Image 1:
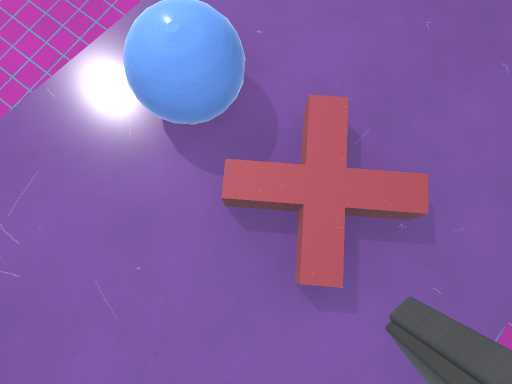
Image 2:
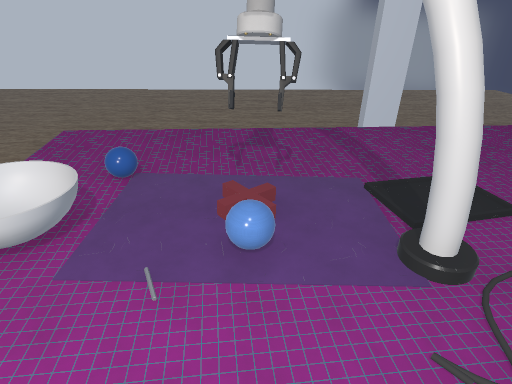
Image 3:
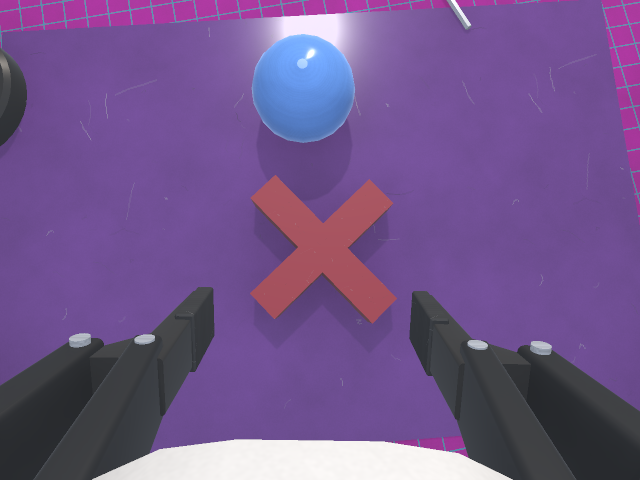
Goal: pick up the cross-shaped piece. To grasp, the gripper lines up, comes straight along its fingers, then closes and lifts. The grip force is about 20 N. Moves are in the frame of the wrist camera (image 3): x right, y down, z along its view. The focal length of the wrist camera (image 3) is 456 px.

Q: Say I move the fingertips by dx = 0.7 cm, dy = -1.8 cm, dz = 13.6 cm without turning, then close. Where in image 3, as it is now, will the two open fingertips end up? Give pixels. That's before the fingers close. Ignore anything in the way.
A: [275, 249] and [379, 252]

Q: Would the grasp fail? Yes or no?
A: No

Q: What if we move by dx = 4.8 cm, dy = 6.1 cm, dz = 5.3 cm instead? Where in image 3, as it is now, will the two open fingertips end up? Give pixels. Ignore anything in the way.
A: [348, 428] and [493, 430]

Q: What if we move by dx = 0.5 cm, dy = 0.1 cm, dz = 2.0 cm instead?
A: [239, 305] and [412, 308]

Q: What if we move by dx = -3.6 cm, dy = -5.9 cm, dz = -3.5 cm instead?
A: [44, 104] and [300, 109]

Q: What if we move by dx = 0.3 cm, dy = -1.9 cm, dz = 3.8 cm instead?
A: [241, 253] and [398, 256]
